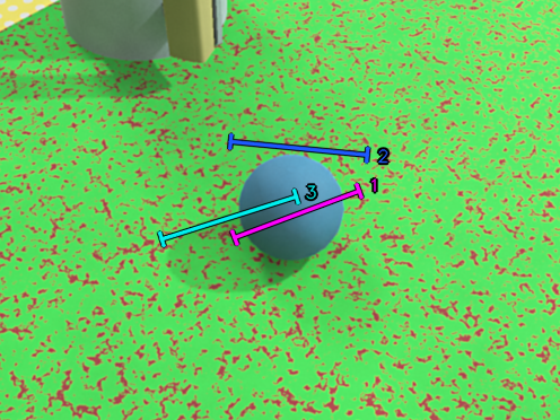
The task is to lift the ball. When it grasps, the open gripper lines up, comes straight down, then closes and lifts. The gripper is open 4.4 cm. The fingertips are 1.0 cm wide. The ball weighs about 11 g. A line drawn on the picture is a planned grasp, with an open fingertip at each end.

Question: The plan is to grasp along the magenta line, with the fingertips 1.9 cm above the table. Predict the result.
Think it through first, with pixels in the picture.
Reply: Open fingertips: [234, 237] and [359, 191]
Way in: clear.
The fingers overlap it by 1.4 cm from their tips.
Width at the pads: 3.2 cm
Once gripped, the pads press on it about 15° from head-on.
Weight: about 11 g
Center of mass: [291, 207], 0.5 cm horizontally from the middle of where it's gripped
The pads can hold that.
Answer: It's held firmly, and lifts cleanly.
